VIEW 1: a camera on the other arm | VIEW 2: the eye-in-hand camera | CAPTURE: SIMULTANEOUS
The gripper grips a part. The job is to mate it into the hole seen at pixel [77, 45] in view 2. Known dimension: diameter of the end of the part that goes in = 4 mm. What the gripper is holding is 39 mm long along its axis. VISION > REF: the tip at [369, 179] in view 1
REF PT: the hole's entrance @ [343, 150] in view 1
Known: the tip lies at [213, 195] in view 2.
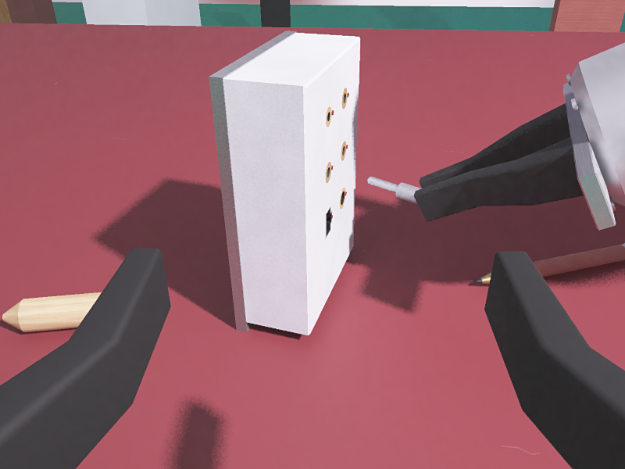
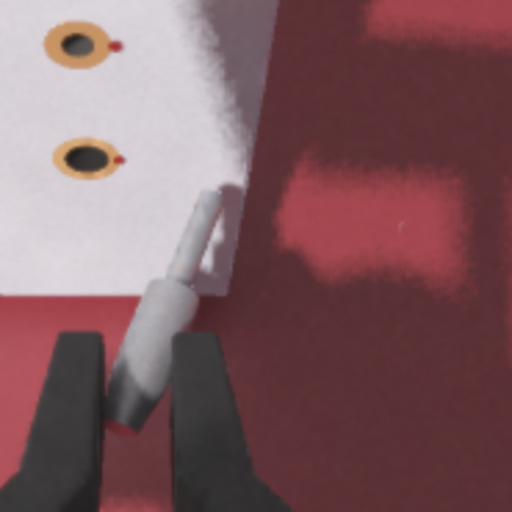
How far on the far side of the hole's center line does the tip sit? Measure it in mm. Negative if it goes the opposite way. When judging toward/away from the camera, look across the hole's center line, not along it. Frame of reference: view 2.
23

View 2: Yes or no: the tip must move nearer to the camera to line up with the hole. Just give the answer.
Yes

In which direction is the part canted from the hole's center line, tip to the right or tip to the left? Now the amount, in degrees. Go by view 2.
20.1° right
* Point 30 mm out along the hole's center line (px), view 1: [408, 158]
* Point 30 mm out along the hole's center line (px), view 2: [65, 230]
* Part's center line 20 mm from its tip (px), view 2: [168, 306]
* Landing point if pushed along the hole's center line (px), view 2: [210, 151]
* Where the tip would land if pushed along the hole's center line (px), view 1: [352, 177]

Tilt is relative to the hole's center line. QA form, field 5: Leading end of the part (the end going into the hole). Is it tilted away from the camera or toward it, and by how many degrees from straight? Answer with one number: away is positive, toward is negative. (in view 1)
18.0°

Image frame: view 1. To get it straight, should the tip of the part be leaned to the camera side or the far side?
Lean it 18.0° to the camera side.
